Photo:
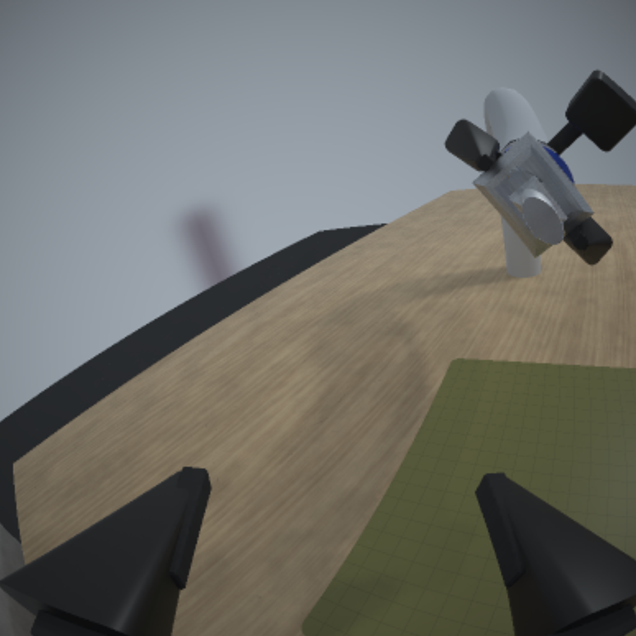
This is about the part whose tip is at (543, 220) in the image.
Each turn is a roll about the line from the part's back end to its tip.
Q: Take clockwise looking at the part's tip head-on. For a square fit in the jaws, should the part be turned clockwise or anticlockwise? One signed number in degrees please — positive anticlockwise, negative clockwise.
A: 13

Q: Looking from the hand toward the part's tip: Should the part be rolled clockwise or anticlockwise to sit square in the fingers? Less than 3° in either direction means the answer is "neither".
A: clockwise
